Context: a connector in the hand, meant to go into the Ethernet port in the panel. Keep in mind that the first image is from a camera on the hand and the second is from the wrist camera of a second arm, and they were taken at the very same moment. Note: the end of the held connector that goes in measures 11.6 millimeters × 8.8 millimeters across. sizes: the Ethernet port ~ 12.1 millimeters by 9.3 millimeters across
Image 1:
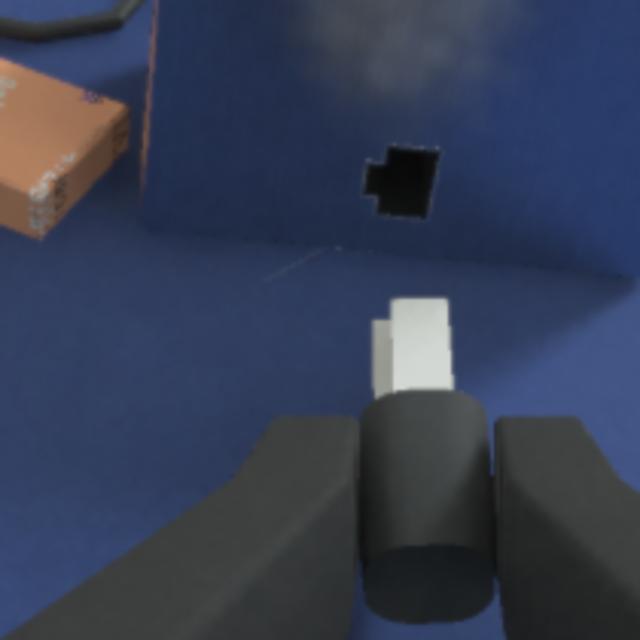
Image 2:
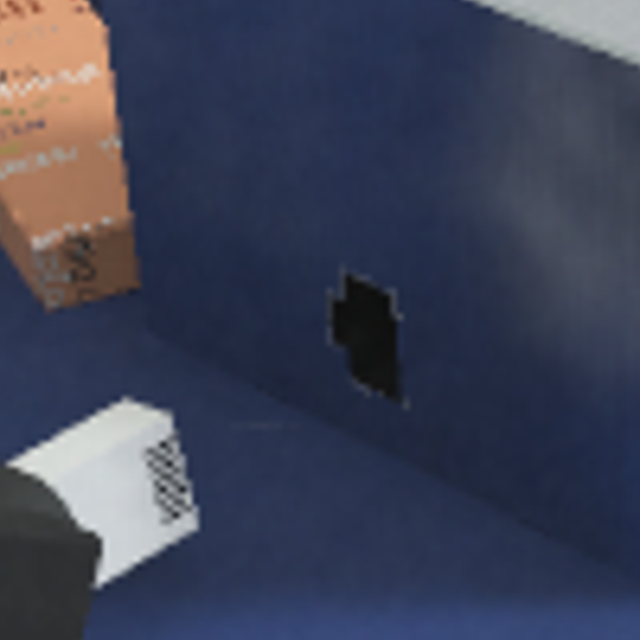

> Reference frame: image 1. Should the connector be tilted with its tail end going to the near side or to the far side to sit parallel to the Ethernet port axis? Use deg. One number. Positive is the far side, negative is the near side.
0

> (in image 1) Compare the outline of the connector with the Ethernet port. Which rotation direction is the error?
Counterclockwise

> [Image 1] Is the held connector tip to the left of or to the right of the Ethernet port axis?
right

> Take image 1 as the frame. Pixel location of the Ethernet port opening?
[407, 183]

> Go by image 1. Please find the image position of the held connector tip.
[419, 332]

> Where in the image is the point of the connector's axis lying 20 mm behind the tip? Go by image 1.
[424, 463]

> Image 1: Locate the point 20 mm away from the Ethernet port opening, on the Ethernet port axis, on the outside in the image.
[411, 285]

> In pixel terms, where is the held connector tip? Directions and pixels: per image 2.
[163, 462]

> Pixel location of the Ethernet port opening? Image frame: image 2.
[372, 337]

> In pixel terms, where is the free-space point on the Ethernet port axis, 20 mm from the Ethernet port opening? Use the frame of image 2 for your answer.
[220, 423]

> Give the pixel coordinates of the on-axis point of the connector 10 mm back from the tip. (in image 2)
[80, 509]

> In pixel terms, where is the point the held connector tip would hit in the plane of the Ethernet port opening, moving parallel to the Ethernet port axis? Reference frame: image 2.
[377, 340]

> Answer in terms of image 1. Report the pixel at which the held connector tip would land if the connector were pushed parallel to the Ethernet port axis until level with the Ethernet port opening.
[413, 183]
